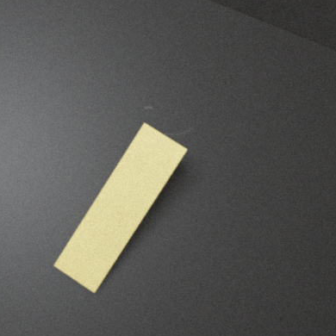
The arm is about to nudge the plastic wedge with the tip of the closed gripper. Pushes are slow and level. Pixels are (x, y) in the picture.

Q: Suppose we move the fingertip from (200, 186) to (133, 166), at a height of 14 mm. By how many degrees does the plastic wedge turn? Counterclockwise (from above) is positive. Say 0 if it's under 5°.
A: 26
